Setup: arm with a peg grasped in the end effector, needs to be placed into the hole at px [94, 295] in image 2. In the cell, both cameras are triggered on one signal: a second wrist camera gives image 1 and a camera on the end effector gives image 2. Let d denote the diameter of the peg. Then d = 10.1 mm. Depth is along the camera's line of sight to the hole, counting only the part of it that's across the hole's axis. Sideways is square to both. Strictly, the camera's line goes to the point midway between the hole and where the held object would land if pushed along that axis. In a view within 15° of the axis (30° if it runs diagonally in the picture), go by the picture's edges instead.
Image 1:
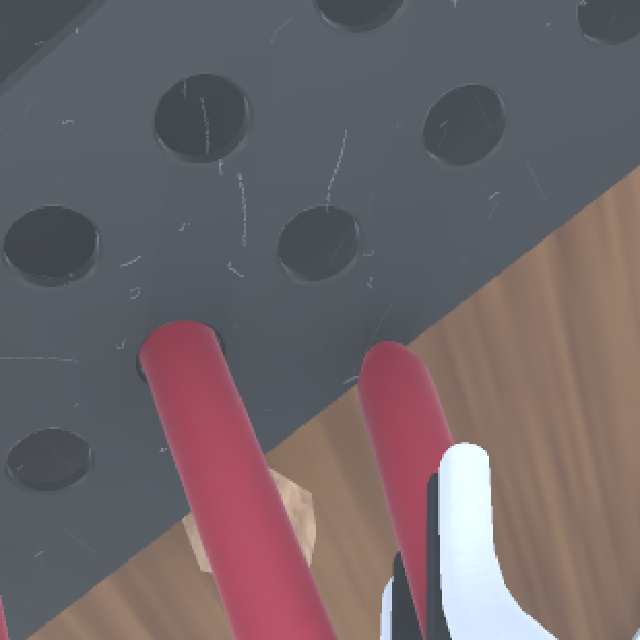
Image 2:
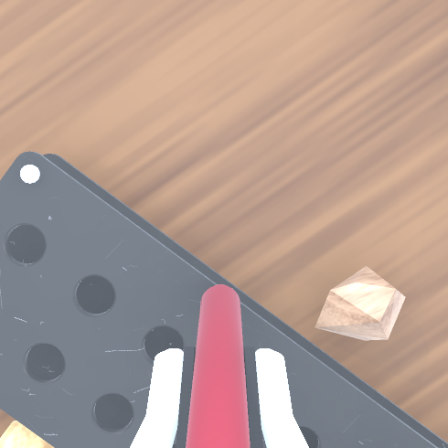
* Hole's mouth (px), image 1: [466, 128]
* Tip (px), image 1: [386, 359]
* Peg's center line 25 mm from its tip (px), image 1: [421, 475]
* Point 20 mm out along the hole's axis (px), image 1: [530, 215]
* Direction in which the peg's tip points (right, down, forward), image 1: [-0.20, -0.68, 0.71]
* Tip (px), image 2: [220, 295]
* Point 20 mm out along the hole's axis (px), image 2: [76, 313]
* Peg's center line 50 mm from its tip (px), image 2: [218, 394]
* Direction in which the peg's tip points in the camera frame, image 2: [0.01, -0.21, 0.98]
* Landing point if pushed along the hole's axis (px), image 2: [220, 294]
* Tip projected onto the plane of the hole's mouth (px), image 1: [383, 354]
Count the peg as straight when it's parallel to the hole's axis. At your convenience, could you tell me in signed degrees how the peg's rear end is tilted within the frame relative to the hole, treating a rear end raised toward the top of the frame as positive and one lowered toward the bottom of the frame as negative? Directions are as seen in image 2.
-9°
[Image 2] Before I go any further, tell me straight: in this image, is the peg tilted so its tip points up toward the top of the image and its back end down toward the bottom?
Yes
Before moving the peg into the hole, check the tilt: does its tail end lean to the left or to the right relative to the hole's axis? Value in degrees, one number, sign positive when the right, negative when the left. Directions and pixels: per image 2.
-1
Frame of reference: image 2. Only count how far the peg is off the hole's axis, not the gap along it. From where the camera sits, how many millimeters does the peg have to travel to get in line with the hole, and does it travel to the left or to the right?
33.8 mm, to the left
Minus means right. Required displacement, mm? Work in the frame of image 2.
33.8 mm
